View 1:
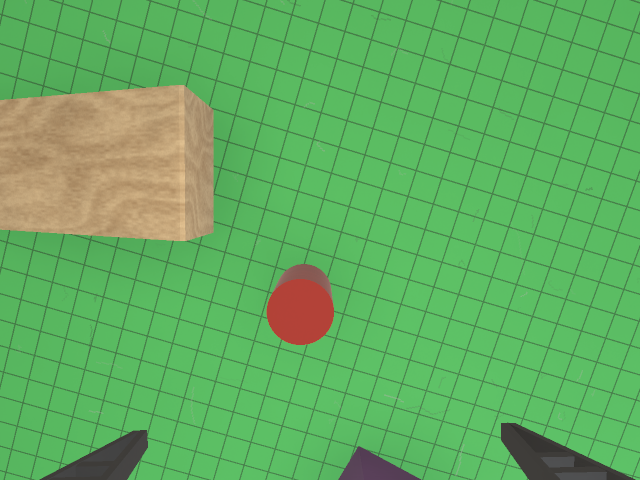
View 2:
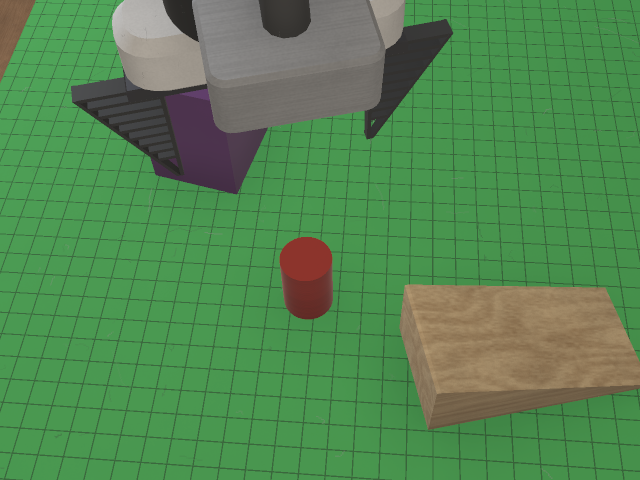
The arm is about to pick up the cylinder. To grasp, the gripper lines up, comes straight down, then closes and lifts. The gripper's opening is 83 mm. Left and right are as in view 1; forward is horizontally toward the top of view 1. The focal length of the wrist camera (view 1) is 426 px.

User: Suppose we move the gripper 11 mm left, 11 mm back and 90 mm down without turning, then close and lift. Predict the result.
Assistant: The fingers miss it, and close on air.

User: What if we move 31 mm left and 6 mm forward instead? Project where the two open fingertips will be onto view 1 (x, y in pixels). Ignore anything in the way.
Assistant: (12, 413) and (367, 406)

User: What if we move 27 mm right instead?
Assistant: (263, 438) and (616, 431)
